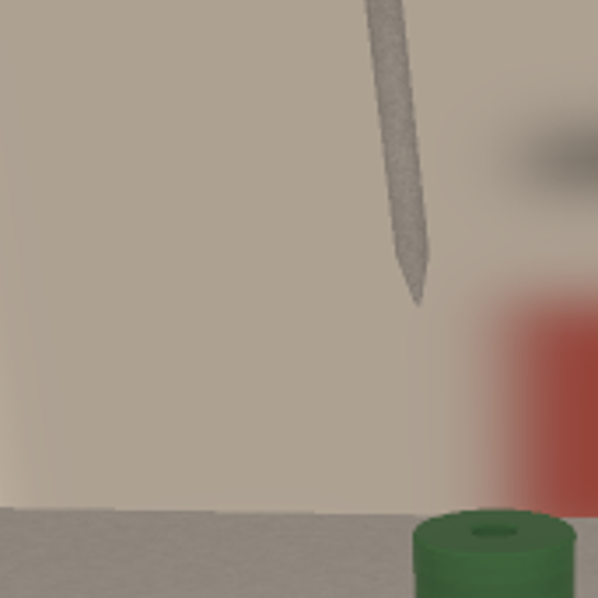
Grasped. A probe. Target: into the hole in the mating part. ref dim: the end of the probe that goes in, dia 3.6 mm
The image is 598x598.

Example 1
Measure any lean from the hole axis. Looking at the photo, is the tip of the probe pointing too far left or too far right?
It's pointing too far right.

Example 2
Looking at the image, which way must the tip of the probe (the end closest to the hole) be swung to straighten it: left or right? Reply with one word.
left

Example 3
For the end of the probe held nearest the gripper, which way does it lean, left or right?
left

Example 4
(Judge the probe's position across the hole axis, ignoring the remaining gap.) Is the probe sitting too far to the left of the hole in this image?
Yes

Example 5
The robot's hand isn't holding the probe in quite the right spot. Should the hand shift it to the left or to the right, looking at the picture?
It should shift it to the right.

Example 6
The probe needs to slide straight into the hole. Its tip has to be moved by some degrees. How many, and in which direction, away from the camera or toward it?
6 degrees, toward the camera.

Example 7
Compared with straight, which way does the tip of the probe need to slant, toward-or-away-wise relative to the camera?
Toward the camera

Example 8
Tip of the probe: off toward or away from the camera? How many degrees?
Away, 6°

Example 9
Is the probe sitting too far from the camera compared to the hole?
No
